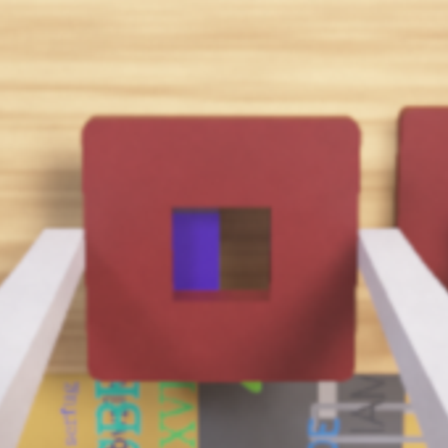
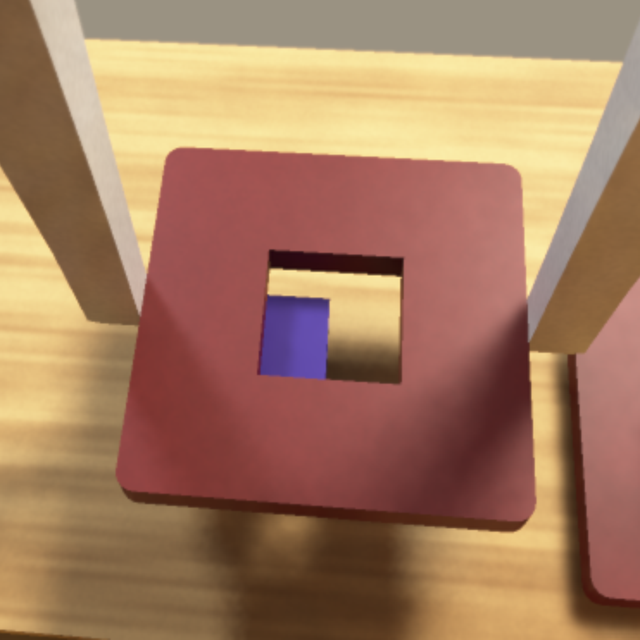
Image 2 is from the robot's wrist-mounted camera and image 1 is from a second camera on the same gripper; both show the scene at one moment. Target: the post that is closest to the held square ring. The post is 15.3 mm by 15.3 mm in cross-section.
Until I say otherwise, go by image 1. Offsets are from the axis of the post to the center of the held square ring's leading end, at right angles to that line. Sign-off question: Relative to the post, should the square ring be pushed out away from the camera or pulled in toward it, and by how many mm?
Out away from the camera, 3 mm

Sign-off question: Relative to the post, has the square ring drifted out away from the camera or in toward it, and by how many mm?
In toward the camera, 3 mm

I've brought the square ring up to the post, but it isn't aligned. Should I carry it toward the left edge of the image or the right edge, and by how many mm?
The left edge, 8 mm

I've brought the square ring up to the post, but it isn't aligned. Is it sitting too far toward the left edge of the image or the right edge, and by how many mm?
The right edge, 8 mm
